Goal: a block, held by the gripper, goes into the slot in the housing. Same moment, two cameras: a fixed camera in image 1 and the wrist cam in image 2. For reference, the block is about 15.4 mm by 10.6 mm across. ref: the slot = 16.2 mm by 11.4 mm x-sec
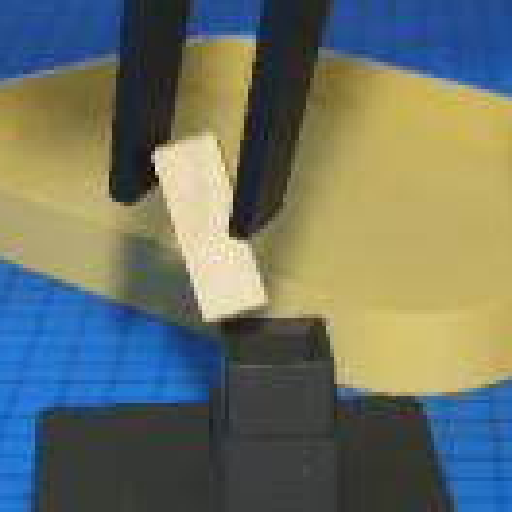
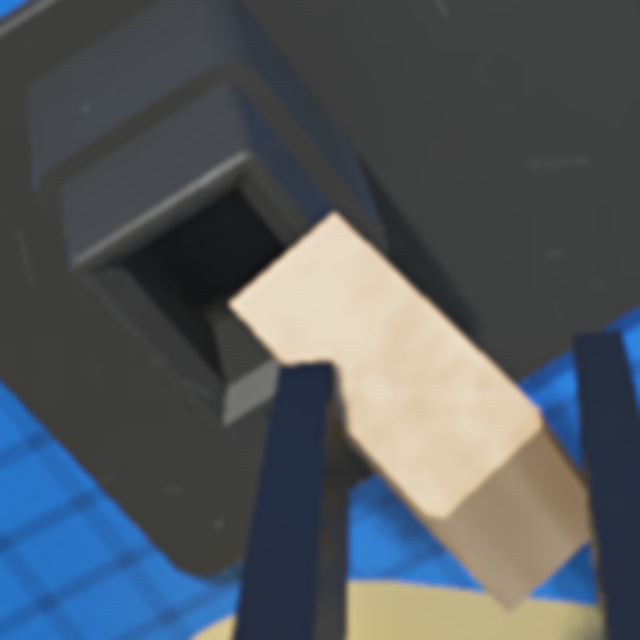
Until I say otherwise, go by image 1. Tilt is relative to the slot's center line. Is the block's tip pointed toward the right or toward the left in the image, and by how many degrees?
Toward the right, 17°

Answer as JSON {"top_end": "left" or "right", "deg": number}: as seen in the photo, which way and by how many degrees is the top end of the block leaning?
{"top_end": "left", "deg": 17}

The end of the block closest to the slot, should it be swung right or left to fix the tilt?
It should be swung left.

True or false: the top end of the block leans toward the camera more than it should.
False

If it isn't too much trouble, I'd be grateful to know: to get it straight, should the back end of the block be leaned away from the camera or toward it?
Toward

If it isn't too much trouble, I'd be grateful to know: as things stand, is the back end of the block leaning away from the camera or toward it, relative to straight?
Away

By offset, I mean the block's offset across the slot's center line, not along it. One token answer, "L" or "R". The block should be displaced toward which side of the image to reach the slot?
R

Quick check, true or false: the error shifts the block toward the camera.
False

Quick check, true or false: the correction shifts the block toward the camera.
True
